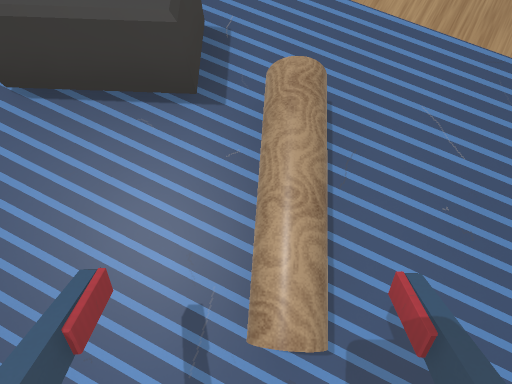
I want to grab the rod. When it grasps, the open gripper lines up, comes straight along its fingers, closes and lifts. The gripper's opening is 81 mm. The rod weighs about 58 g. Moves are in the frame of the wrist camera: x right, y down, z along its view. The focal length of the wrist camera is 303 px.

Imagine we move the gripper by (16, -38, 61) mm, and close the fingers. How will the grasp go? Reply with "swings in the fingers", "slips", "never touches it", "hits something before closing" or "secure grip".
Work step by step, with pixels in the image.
Open fingertips: (202, 164) and (367, 167)
Their height above the table: 10 mm
Way in: clear.
The fingers overlap it by 39 mm from their tips.
Width at the pads: 31 mm
Once gripped, the pads press on it head-on.
Weight: about 58 g
Center of mass: (292, 191)
The pads can hold that.
Answer: secure grip

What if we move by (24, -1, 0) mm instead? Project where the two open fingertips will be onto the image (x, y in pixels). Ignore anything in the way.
(192, 276) and (472, 279)

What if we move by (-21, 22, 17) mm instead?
(73, 330) and (309, 332)
